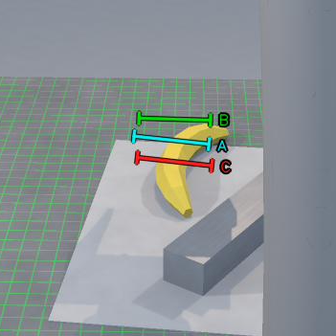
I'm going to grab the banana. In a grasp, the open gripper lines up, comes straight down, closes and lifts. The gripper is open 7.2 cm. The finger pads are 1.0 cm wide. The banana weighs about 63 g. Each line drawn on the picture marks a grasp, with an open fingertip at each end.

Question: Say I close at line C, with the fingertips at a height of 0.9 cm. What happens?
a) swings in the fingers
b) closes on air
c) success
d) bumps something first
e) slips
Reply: c
